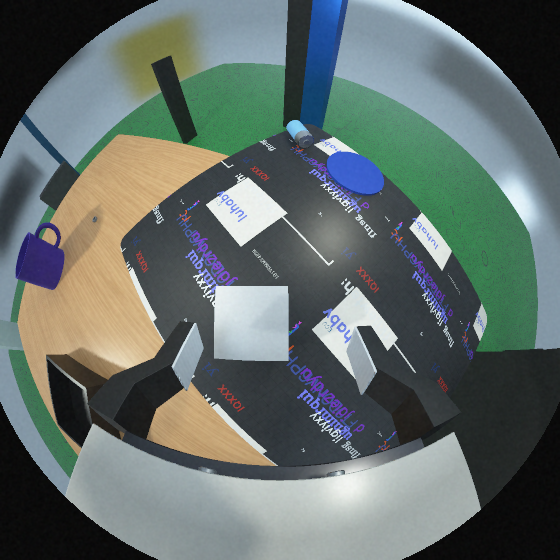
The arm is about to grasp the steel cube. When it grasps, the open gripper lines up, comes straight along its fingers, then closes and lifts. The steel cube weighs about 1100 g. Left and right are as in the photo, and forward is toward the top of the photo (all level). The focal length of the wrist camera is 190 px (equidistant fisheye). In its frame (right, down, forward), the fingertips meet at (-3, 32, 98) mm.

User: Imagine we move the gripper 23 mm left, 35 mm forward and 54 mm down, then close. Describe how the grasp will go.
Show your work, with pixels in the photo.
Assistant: Open fingertips: (201, 290) and (297, 293)
Their height above the table: 26 mm
Way in: clear.
The fingers overlap it by 42 mm from their tips.
Width at the pads: 52 mm
Once gripped, the pads press on it head-on.
Weight: about 1100 g
Center of mass: (254, 323)
The pads can hold that.
Answer: It's held firmly, and lifts cleanly.

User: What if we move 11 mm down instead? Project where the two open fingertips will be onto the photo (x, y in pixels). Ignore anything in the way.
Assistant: (207, 335) and (343, 338)

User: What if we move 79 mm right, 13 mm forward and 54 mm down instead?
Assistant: (320, 317) and (401, 314)

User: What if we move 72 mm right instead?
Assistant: (330, 337) and (437, 327)

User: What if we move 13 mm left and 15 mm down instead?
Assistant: (191, 333) and (322, 339)

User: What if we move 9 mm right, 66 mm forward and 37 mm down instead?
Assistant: (234, 250) and (337, 253)

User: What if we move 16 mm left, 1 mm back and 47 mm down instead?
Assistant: (204, 333) and (309, 338)

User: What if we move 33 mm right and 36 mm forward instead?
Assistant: (259, 273) and (393, 277)
